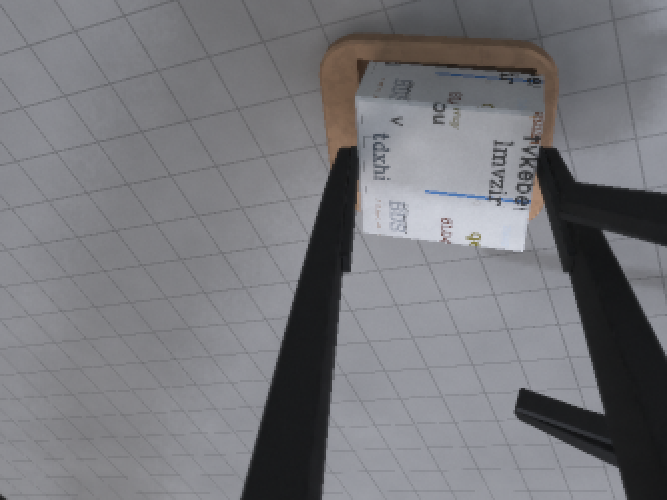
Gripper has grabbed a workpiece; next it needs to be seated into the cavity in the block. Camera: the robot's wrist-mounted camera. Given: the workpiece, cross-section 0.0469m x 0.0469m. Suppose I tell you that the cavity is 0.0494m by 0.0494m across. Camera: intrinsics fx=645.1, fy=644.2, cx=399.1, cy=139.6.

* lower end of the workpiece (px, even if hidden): (451, 137)
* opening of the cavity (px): (443, 137)
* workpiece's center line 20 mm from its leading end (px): (443, 180)
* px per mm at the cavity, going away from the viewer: 2.8
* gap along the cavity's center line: 1.6 mm
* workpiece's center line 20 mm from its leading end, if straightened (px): (443, 180)
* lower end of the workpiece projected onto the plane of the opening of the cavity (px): (451, 134)

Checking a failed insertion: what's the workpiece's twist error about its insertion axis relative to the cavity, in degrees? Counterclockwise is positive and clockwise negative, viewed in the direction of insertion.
-2°

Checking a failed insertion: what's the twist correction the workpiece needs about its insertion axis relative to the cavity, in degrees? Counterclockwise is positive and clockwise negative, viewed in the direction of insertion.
2°

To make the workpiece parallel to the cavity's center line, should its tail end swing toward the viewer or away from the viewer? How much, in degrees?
0 deg

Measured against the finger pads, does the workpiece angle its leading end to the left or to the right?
right

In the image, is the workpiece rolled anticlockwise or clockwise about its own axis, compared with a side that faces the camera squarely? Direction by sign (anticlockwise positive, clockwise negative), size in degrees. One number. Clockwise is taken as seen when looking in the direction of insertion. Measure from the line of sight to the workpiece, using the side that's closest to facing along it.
6

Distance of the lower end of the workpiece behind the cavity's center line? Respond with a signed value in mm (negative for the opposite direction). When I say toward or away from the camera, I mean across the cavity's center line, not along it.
-1.8

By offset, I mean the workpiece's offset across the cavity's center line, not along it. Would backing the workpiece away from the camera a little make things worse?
No
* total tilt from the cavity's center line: 0 deg
